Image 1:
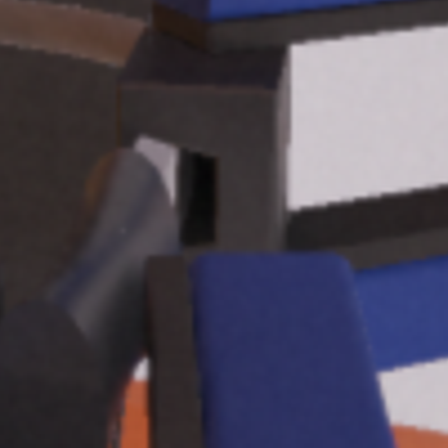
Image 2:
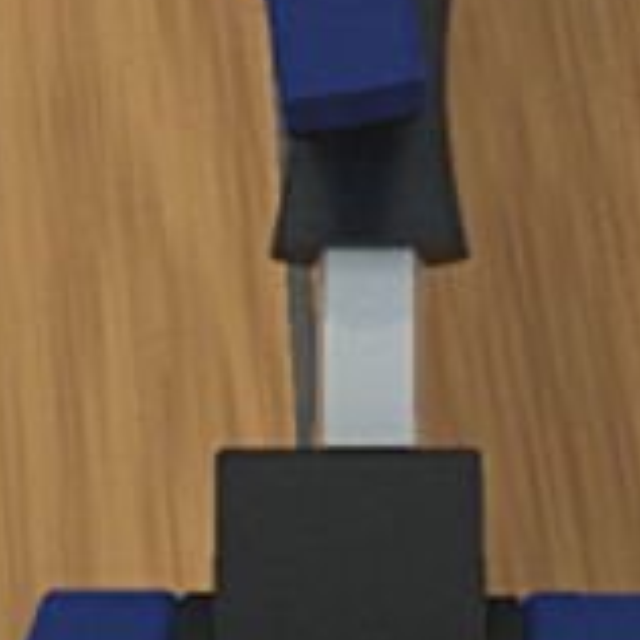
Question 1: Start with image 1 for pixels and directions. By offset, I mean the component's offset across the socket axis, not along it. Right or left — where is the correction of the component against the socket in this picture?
Right
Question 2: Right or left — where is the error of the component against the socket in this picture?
Left
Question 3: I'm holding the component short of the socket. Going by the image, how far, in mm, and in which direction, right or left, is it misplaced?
2.8 mm, left
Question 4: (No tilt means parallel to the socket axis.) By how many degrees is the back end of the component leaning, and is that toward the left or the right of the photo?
2.1°, toward the left.
